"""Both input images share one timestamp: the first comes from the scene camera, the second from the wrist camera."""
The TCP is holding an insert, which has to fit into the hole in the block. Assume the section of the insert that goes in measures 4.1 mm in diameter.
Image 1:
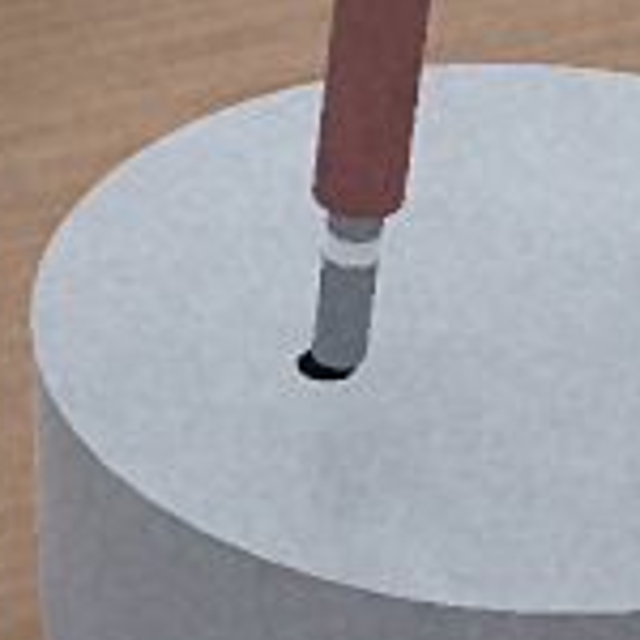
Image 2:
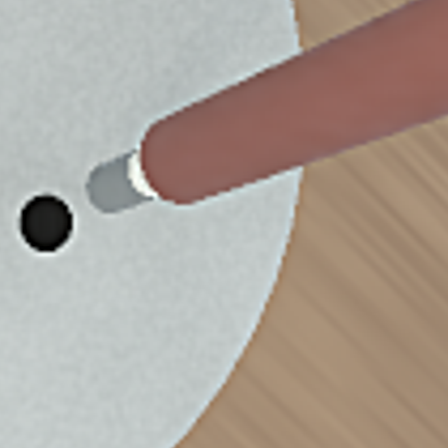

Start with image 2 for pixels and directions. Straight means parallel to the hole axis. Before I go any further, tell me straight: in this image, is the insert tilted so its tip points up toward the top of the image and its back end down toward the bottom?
No

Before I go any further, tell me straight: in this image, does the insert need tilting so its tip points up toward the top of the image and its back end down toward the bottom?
Yes

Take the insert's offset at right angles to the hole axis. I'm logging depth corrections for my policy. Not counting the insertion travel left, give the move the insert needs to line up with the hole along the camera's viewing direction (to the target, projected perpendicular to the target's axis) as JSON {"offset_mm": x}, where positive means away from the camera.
{"offset_mm": -4.2}

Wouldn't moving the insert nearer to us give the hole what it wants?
Yes

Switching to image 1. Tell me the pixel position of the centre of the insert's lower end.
[339, 353]

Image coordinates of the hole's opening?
[326, 364]

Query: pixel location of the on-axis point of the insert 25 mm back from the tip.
[374, 60]

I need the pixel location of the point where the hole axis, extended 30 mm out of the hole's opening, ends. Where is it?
[335, 11]

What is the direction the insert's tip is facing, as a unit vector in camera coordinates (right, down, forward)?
[-0.08, 0.80, 0.59]

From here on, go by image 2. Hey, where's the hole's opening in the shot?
[46, 223]

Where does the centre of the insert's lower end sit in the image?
[109, 188]

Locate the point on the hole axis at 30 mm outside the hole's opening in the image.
[210, 197]

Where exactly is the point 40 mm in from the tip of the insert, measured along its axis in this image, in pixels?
[364, 85]

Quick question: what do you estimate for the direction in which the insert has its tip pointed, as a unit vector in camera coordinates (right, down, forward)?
[-0.47, 0.28, 0.84]

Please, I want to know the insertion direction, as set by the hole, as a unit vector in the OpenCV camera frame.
[-0.48, 0.20, 0.85]

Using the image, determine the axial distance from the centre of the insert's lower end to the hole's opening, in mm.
4.0 mm

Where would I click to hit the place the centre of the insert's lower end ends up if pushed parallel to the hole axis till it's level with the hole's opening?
[90, 192]

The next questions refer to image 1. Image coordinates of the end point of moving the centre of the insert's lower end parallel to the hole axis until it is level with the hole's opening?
[337, 398]

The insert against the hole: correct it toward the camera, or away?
away

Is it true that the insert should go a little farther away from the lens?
Yes

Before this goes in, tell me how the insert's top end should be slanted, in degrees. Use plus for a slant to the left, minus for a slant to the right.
+4.4°

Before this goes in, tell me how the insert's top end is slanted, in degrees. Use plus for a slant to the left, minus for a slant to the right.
-4.4°
